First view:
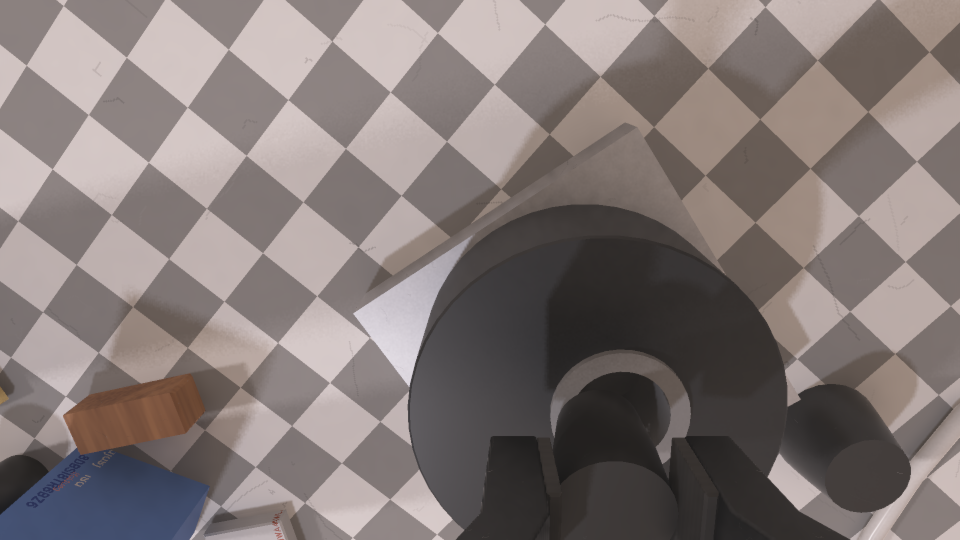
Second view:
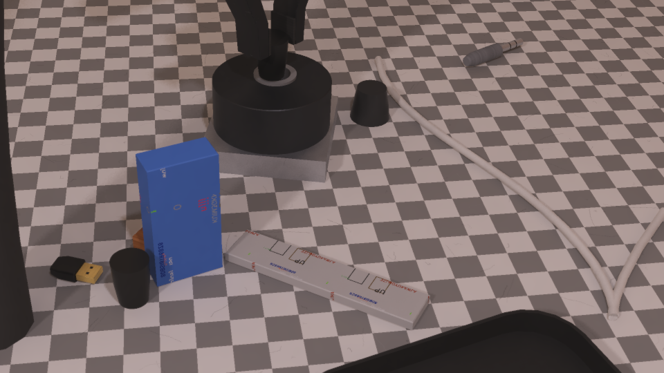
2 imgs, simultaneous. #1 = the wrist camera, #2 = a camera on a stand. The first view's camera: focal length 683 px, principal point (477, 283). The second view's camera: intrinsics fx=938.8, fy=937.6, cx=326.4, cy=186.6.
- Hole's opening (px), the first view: (620, 417)
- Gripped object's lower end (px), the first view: (597, 426)
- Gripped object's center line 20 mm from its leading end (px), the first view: (607, 481)
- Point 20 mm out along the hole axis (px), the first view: (637, 466)
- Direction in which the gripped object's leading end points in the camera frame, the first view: [0.07, -0.34, 0.94]
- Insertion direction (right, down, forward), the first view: [0.04, -0.29, 0.96]
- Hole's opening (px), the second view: (275, 73)
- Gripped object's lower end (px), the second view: (271, 73)
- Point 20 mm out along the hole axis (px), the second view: (275, 48)
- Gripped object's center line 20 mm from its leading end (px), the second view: (271, 49)
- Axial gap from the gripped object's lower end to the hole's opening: 1.9 mm
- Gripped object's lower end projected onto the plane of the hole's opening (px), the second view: (271, 76)
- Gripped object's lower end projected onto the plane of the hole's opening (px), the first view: (596, 422)
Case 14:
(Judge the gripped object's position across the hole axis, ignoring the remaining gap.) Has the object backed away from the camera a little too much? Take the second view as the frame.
No
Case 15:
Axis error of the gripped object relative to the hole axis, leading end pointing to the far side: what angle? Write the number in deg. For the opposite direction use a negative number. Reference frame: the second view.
3
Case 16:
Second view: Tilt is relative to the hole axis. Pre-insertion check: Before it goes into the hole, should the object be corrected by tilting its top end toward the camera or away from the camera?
Its top end should be tilted 3° away from the camera.
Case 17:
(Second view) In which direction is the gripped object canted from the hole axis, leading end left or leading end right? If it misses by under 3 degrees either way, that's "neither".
neither
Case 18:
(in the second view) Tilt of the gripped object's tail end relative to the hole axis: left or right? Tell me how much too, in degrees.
1 degree right
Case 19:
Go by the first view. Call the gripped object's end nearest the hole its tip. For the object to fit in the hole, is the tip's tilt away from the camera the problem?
No
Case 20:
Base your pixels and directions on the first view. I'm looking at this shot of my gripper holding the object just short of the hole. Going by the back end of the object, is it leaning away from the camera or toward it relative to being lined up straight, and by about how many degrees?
Away from the camera, 2°
